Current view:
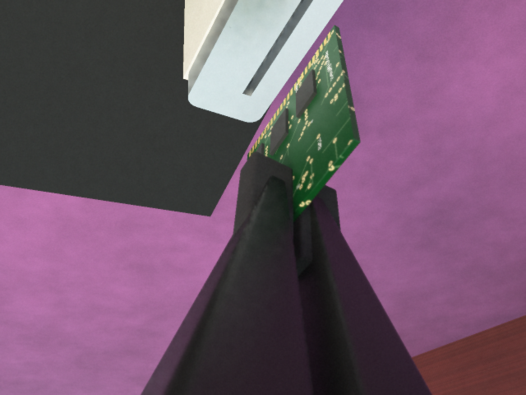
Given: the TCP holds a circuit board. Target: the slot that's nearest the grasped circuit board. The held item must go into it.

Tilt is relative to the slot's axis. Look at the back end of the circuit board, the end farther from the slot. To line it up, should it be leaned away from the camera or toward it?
Away
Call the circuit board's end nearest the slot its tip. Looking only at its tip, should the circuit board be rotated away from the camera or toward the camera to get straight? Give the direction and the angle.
Toward the camera, 16°
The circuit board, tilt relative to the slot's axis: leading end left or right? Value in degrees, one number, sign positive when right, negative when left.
4
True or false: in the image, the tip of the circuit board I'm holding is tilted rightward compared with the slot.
True
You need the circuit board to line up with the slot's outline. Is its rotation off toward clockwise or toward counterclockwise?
It's off toward clockwise.
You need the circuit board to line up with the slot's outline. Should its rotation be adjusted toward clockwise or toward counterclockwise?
It should be adjusted toward counterclockwise.
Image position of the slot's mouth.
[280, 41]
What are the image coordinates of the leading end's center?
[289, 96]
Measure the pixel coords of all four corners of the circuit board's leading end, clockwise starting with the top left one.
[333, 26], [337, 29], [252, 154], [248, 152]
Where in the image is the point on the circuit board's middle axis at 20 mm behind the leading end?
[289, 131]
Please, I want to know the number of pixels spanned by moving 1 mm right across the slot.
3.0
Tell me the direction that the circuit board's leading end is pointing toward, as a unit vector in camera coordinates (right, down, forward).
[0.04, -0.64, 0.77]
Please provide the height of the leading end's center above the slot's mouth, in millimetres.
26
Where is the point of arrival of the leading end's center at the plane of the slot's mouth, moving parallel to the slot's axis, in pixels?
[281, 41]
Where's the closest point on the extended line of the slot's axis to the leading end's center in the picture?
[288, 95]
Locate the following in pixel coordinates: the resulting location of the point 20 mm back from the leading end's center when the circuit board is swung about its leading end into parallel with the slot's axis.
[296, 145]
